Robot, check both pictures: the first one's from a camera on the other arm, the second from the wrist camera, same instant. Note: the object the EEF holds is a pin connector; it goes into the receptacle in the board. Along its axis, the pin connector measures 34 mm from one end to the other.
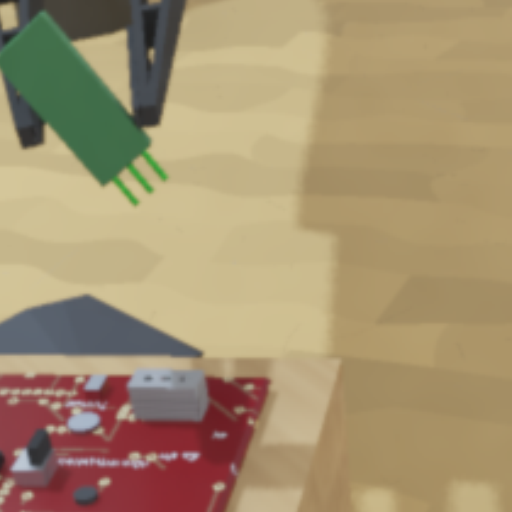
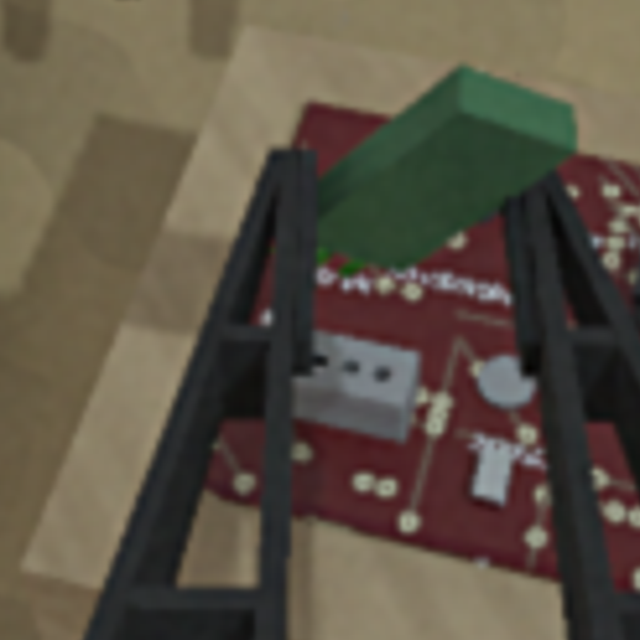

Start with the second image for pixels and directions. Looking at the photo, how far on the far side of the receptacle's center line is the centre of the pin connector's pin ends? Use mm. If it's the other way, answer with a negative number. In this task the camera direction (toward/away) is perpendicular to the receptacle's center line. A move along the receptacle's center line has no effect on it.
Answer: -9.4
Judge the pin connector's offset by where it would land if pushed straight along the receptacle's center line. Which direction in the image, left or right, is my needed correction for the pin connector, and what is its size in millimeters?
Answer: Right, 3.1 mm
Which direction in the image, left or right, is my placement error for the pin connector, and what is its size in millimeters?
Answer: Left, 3.1 mm
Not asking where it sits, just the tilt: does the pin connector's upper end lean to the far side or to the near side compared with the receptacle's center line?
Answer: Near side
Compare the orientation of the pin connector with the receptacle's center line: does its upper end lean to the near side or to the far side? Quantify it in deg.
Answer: Near side, 12 degrees
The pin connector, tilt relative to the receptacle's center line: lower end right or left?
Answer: Left
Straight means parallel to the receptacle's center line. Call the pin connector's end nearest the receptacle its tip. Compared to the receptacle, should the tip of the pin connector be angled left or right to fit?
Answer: Right.
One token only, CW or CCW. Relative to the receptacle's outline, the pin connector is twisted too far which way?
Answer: CCW
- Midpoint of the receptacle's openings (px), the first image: [165, 378]
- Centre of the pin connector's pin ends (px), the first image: [151, 192]
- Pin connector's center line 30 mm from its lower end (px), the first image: [33, 53]
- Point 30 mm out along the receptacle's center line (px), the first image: [139, 229]
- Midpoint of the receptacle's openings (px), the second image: [350, 365]
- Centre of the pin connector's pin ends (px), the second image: [312, 262]
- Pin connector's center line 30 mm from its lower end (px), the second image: [495, 126]
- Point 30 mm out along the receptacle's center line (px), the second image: [341, 196]
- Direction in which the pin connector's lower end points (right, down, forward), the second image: [-0.51, 0.53, 0.68]
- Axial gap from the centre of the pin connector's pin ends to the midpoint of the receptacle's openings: 32.6 mm
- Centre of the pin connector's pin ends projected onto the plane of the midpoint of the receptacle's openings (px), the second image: [326, 446]
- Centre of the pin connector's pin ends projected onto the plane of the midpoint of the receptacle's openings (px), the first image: [178, 351]
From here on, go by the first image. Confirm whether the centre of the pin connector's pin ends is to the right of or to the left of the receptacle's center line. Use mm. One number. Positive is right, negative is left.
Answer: +3.3
